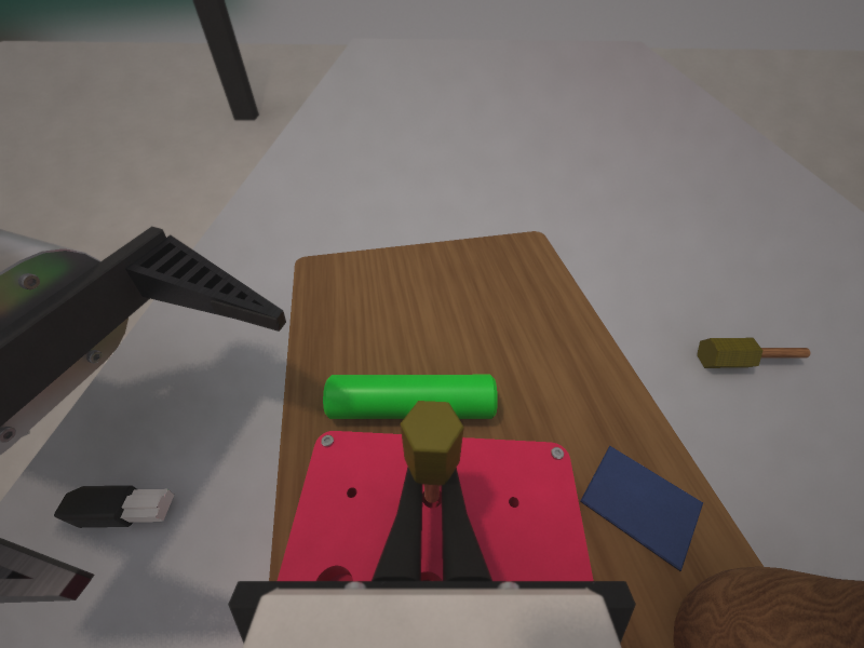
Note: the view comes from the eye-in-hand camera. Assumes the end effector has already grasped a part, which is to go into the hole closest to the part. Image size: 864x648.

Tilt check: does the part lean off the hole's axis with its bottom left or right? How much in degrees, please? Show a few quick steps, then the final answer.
Bottom at (431, 495)
50 mm back along its center line: (432, 436)
If it were straight, that would be at (431, 436)
The difference has a component of 0.0 px right
At about 3.25 px/mm, that's 0.0 / 3.25 = 0.0 mm
Its rear end leans asin(0.0 / 50) = 0° that way
So: 0°
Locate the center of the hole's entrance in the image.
(432, 497)
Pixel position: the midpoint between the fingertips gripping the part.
(431, 459)
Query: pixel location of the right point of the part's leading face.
(439, 495)
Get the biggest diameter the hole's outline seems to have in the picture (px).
21 px
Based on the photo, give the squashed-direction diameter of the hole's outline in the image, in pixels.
20 px
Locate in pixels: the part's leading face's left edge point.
(424, 495)
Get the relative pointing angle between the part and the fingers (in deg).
69°
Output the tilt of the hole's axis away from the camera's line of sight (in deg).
19°
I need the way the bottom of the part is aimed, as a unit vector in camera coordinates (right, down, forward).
[0.00, 0.68, 0.73]
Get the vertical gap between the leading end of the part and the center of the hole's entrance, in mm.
2.3 mm
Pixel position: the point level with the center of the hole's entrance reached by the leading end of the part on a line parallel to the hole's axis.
(431, 497)
